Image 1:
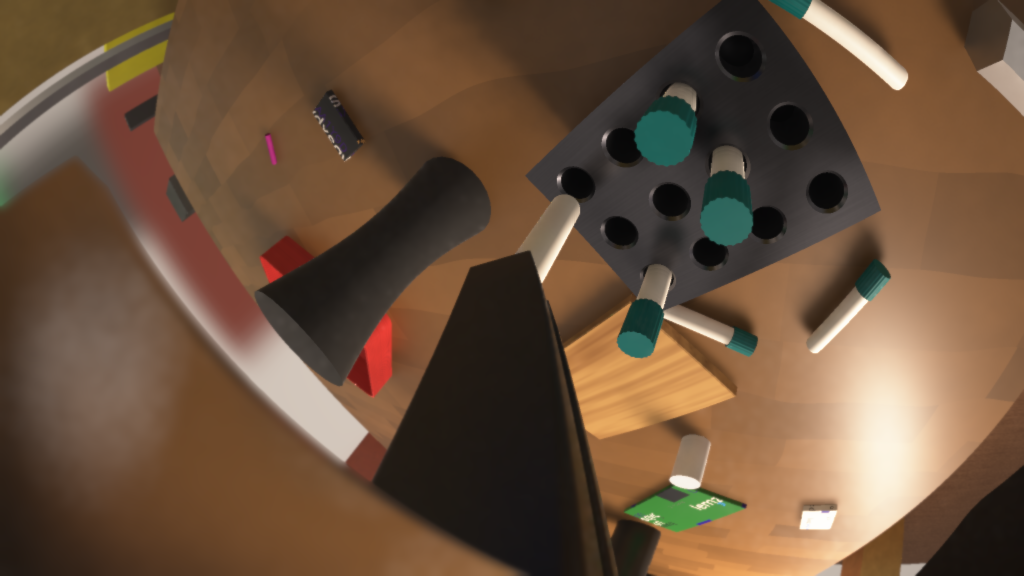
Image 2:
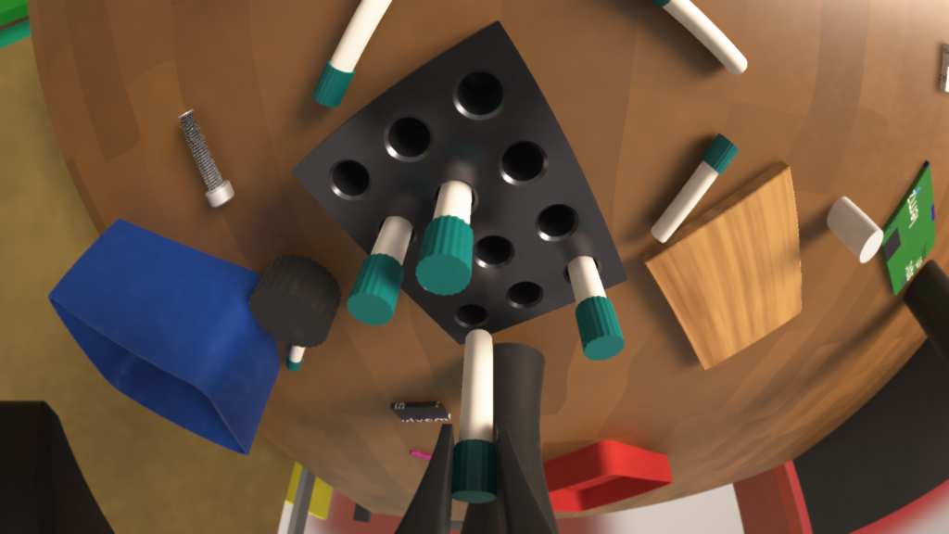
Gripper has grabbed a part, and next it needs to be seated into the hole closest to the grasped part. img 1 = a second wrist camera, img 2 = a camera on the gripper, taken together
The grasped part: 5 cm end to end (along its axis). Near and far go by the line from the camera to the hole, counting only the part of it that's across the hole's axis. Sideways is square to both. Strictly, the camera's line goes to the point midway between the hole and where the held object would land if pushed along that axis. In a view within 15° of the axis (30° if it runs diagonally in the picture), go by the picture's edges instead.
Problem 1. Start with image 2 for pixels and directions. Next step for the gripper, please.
Tilt the part's tail end 5 deg away from the camera, pivoting on its tip. Move the part 2.5 mm left. Then slide it straight in.
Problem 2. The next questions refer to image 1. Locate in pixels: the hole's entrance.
(575, 184)
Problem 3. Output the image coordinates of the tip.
(566, 206)
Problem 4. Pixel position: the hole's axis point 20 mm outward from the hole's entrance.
(547, 219)
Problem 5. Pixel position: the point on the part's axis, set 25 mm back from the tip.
(534, 258)
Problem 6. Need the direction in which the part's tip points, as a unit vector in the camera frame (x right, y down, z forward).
[0.40, -0.63, 0.67]
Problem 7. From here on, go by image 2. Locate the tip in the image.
(479, 337)
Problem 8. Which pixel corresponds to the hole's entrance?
(471, 316)
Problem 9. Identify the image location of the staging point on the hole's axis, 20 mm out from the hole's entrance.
(469, 367)
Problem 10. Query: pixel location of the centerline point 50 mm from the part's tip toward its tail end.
(473, 496)
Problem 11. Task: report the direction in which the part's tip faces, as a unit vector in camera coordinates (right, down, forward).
[0.03, -0.58, 0.82]
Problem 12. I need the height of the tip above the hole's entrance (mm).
8.5 mm
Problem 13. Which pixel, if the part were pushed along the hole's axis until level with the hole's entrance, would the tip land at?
(479, 317)
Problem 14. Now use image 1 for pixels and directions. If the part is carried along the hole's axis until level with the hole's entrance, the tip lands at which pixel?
(577, 192)
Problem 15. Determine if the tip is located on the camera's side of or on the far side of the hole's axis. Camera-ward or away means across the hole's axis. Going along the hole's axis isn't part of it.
far side
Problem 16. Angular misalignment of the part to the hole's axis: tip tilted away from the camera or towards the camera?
away
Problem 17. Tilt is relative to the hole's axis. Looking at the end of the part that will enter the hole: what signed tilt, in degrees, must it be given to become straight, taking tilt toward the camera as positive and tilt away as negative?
4°
